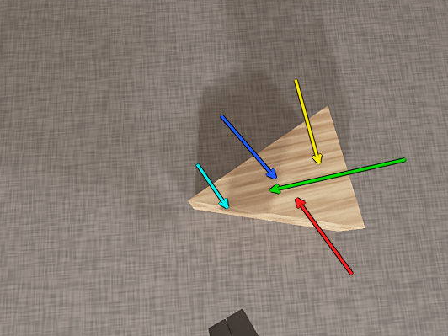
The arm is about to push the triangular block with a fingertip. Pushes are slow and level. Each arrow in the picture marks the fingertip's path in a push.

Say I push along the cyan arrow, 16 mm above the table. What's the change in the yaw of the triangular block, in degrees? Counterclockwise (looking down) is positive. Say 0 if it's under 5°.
32
